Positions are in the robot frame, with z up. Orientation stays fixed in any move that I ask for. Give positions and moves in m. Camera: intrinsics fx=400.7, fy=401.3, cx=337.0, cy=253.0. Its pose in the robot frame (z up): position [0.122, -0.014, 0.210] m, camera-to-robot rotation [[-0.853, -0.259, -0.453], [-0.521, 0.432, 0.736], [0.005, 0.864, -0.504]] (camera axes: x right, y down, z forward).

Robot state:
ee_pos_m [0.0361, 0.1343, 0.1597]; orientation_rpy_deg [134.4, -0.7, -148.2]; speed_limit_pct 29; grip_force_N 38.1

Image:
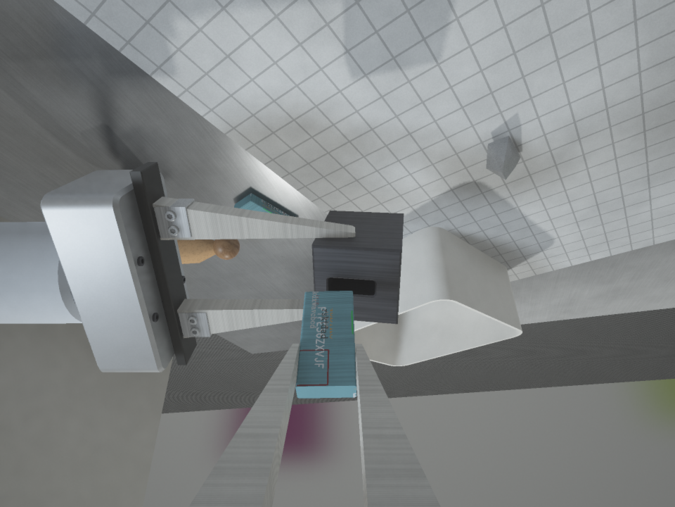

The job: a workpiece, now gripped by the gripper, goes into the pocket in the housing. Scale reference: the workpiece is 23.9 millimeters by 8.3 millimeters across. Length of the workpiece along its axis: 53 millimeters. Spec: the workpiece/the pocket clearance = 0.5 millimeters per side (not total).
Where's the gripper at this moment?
[0.0361, 0.1343, 0.1597]

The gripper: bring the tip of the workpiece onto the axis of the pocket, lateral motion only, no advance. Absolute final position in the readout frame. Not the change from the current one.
[0.0284, 0.1290, 0.1613]

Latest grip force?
38.1 N

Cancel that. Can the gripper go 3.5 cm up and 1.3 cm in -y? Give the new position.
[0.0361, 0.1213, 0.1947]
